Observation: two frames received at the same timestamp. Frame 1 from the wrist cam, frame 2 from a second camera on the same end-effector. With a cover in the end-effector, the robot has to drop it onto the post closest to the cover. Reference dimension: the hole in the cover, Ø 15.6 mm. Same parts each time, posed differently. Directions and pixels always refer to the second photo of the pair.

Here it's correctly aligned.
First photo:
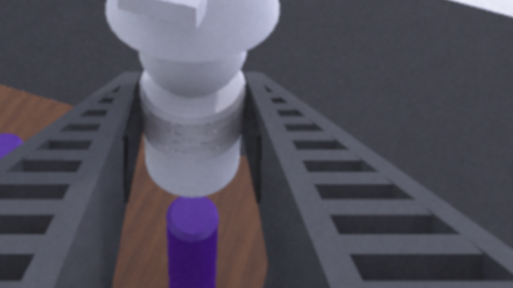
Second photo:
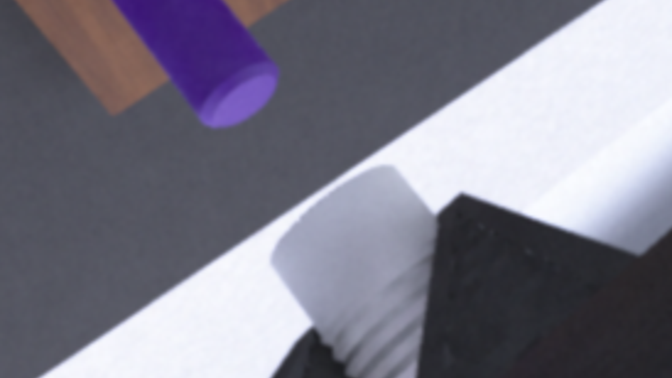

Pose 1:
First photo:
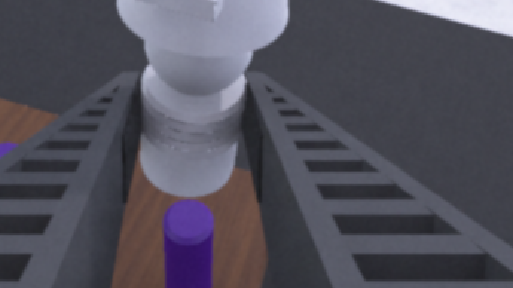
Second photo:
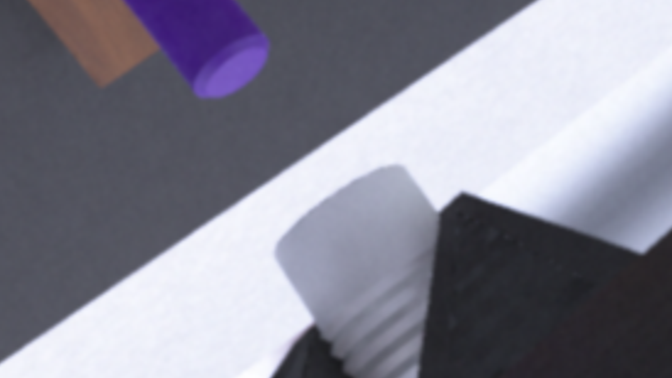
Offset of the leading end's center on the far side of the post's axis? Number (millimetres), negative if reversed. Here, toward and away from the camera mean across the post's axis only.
-4.1

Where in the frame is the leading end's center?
(340, 211)

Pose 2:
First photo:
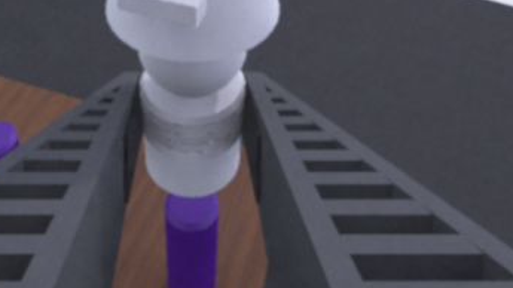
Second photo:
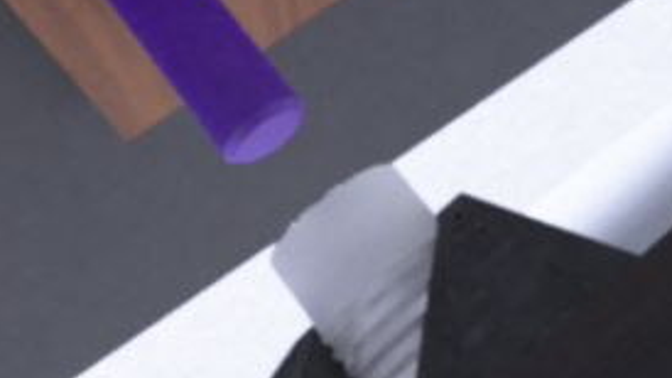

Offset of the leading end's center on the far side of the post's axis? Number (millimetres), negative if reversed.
2.4

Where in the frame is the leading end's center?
(334, 215)

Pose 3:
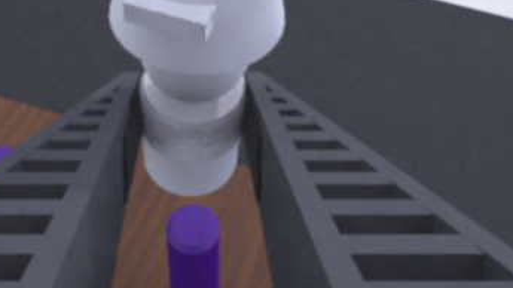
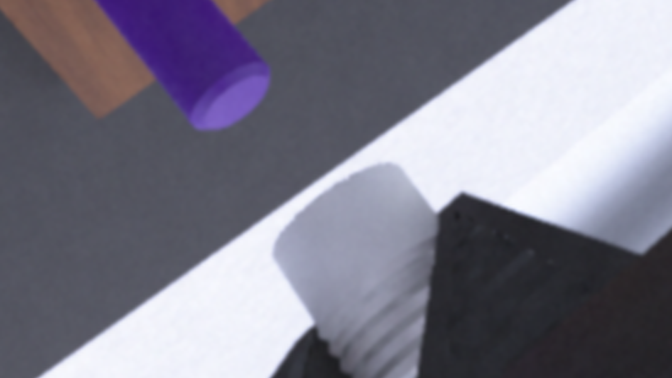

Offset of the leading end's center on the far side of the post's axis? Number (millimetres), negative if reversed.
4.7

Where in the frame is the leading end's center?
(338, 212)
